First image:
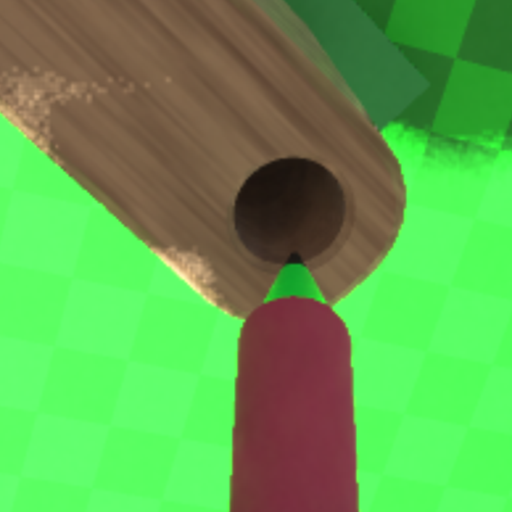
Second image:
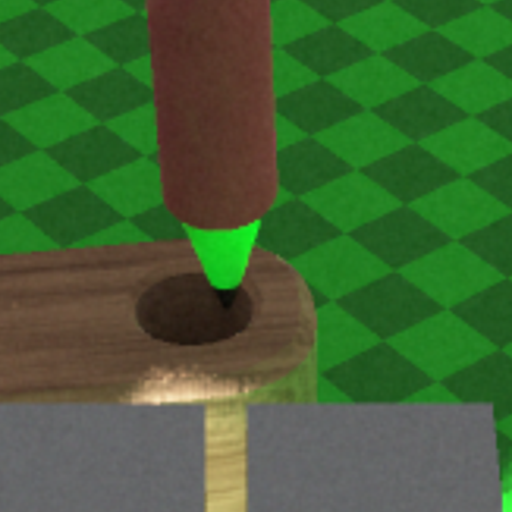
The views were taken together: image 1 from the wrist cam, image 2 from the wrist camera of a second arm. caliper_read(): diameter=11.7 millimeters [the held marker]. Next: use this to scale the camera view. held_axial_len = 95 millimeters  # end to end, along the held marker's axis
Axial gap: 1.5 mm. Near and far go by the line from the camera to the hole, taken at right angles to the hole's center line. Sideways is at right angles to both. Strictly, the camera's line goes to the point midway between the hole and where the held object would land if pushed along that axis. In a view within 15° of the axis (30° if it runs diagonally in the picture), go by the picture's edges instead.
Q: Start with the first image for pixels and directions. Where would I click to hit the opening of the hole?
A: (291, 214)
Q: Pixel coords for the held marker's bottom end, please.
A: (294, 256)
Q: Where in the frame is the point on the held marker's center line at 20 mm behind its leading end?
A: (294, 353)
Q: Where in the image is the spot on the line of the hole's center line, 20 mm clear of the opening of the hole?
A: (327, 287)
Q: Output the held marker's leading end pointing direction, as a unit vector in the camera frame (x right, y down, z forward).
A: [-0.02, -0.59, 0.81]
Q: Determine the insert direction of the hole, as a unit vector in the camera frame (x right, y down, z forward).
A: [-0.21, -0.48, 0.85]
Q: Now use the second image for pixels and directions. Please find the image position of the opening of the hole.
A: (193, 302)
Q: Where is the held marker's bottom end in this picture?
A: (227, 304)
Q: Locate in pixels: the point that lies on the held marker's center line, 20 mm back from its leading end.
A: (219, 177)
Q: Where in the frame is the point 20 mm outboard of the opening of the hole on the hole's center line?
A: (188, 147)
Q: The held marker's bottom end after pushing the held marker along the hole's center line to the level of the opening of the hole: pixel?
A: (227, 316)
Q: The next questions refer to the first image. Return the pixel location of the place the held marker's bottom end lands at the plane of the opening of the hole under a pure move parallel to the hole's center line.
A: (292, 251)
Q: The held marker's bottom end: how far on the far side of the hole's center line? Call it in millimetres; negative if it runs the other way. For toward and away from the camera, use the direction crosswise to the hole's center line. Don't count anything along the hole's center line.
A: 4
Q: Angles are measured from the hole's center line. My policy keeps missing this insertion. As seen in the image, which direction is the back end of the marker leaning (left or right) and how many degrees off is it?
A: Left, 12 degrees
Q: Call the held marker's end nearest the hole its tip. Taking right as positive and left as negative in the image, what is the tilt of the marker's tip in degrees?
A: 12°
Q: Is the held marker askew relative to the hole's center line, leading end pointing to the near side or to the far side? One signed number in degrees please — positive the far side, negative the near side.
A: -2
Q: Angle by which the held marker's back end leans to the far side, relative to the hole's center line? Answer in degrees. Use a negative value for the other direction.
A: 2
